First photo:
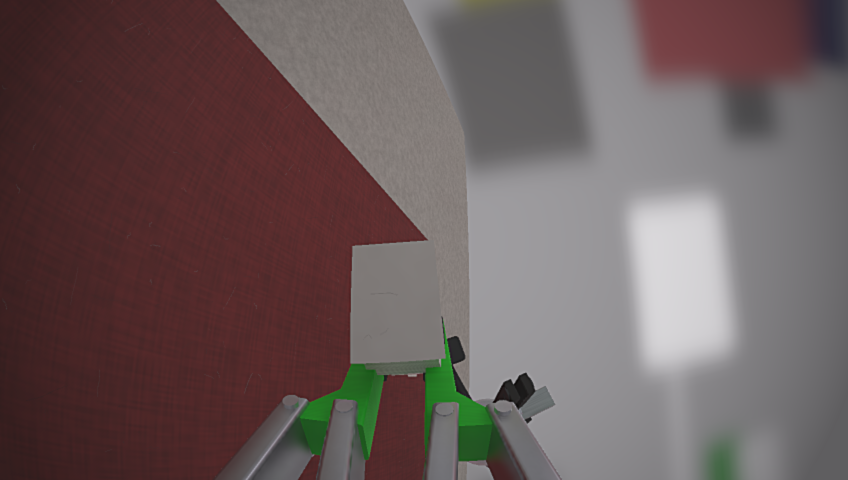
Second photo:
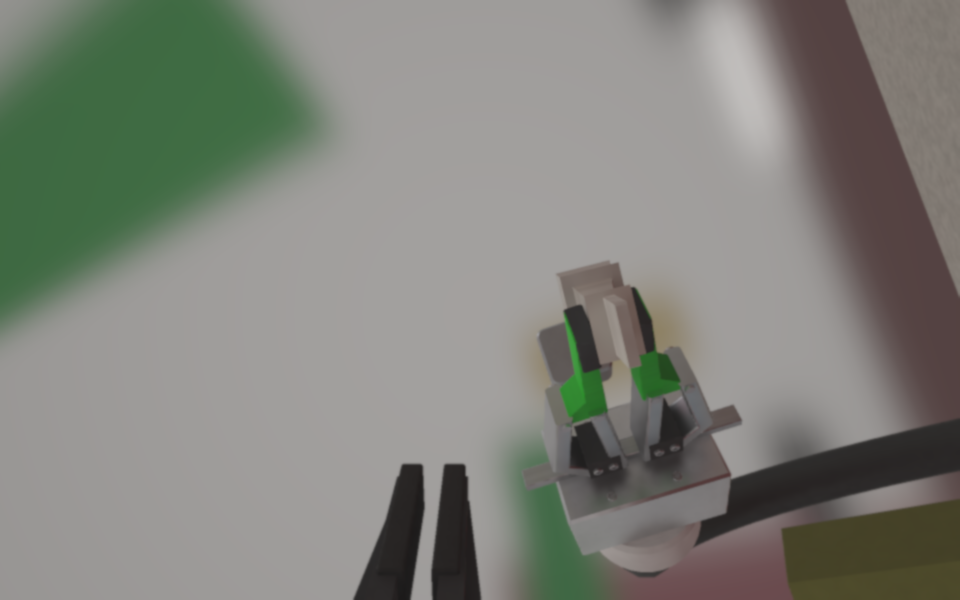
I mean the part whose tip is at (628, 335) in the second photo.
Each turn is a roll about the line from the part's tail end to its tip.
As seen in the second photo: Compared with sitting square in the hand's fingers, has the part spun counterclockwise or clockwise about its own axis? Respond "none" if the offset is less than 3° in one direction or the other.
clockwise

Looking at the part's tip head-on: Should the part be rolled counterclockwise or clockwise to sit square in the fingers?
counterclockwise

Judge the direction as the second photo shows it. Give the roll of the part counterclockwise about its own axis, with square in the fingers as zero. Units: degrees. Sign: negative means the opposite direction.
-4.3
